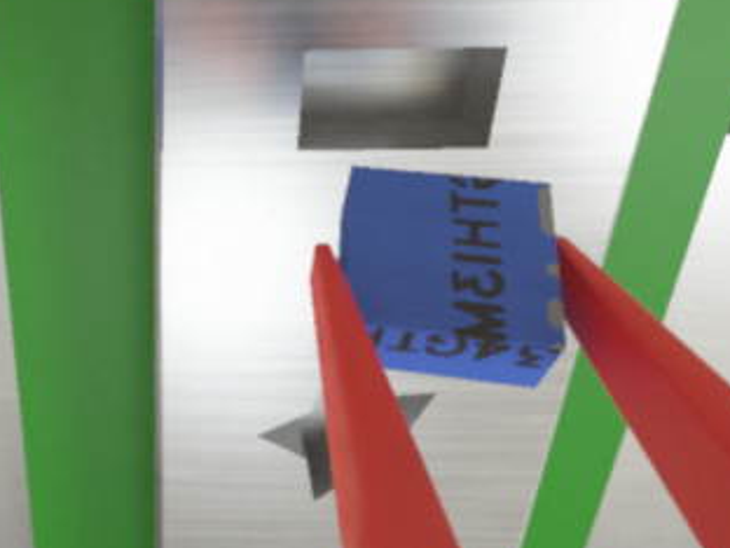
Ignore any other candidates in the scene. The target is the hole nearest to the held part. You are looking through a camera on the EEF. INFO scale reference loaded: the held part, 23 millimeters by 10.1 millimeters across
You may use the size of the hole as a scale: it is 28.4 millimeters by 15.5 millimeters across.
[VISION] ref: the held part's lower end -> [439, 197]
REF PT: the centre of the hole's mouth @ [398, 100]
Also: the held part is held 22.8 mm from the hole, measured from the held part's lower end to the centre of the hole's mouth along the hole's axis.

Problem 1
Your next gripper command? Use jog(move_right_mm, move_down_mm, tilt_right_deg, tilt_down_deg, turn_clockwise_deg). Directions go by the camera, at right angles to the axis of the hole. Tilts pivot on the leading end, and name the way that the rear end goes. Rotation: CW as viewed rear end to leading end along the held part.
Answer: jog(-0.3, -4.8, 9, -27, 0)
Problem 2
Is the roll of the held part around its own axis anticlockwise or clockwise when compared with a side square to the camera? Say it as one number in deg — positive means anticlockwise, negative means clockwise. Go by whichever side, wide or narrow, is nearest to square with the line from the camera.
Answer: -13
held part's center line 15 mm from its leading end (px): [440, 297]
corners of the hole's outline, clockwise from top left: [304, 51], [508, 46], [488, 148], [296, 151]
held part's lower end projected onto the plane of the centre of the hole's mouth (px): [394, 132]
